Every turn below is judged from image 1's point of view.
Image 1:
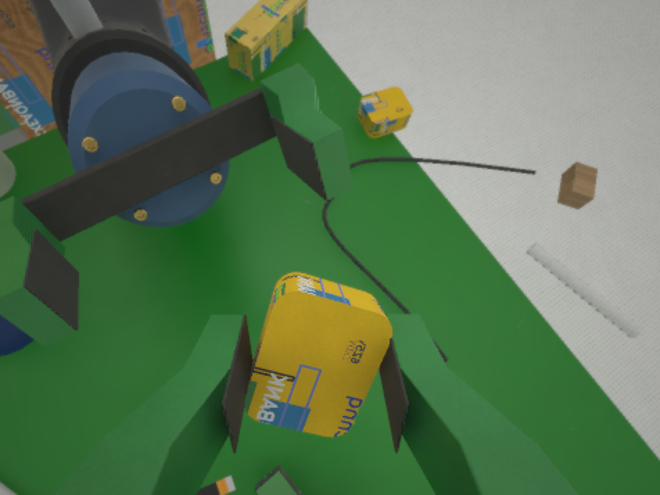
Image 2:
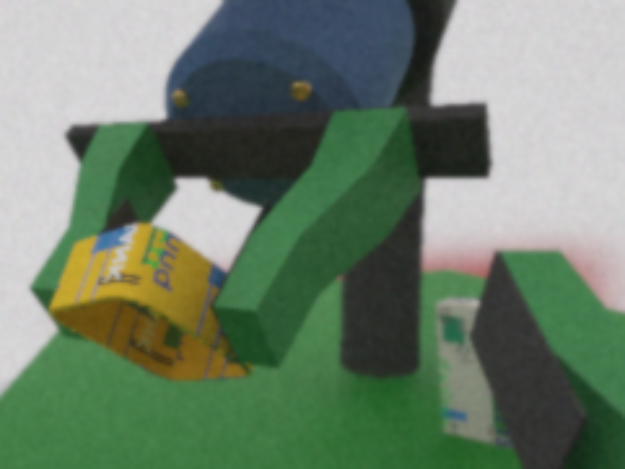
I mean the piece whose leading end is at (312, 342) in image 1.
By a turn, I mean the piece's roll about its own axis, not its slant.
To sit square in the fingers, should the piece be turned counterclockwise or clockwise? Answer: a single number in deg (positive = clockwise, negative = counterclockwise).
-18

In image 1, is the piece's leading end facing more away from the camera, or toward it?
Away

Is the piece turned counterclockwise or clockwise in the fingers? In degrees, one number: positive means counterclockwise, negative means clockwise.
-18
